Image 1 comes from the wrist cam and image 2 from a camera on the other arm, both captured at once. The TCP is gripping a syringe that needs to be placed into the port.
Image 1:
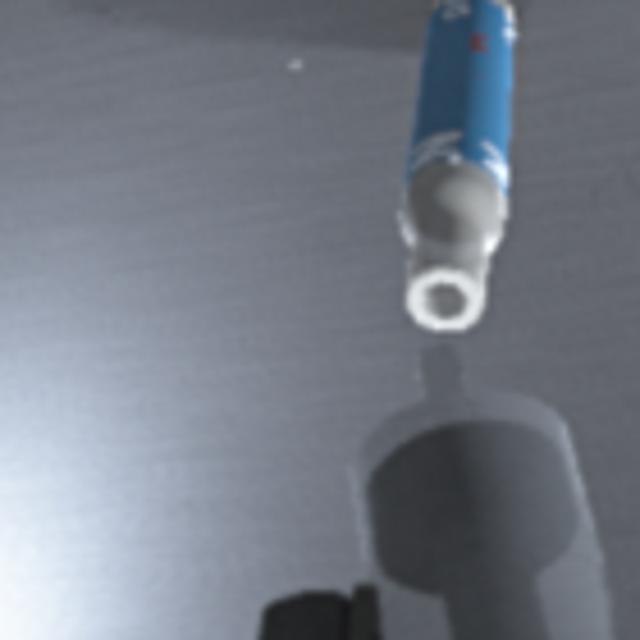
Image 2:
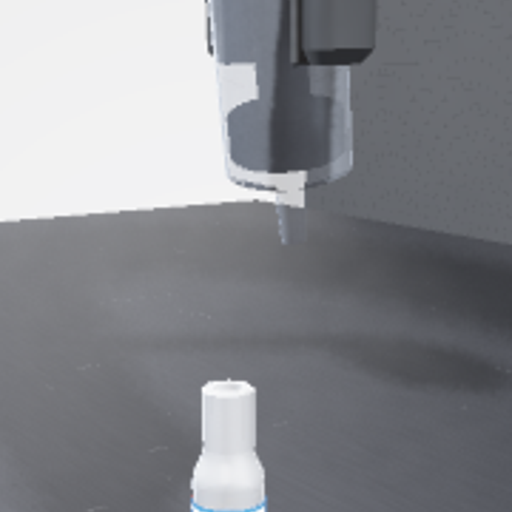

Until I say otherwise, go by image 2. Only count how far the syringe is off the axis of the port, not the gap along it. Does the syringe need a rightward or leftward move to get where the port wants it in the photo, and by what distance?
Leftward, 10.5 mm

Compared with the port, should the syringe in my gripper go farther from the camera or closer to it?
It should go closer to the camera.

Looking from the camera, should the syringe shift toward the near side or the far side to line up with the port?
Near side

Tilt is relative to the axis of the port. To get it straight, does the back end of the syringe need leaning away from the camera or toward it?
Away from the camera

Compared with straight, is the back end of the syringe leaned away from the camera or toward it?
Toward the camera

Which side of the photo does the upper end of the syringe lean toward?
The left.

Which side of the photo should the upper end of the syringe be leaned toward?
The right.

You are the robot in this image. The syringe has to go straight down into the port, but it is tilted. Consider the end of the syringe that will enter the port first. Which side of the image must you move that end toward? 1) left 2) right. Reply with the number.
1
